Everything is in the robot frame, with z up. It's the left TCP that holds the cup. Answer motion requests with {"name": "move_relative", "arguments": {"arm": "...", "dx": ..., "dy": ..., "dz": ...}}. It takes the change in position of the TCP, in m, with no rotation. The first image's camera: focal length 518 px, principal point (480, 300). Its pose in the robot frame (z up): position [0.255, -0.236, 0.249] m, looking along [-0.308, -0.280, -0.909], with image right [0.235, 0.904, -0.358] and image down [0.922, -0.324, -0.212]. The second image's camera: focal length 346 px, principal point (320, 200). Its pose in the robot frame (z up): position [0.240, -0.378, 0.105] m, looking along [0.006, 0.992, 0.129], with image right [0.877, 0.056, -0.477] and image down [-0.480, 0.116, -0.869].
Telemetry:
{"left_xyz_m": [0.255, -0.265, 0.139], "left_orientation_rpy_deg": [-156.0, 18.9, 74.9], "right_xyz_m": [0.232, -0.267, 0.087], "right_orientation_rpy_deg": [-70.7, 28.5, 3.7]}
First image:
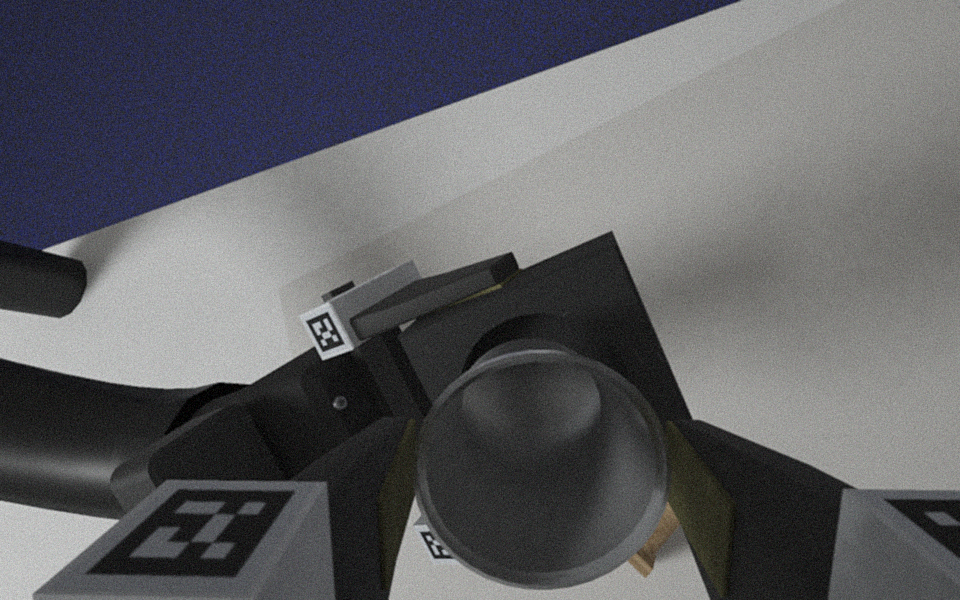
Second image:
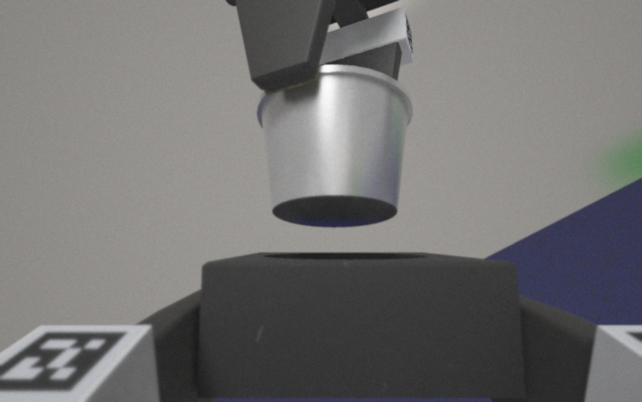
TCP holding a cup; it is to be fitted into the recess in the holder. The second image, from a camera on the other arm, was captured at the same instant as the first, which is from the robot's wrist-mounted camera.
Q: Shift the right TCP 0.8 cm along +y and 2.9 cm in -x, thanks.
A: {"name": "move_relative", "arguments": {"arm": "right", "dx": -0.029, "dy": 0.008, "dz": 0.000}}
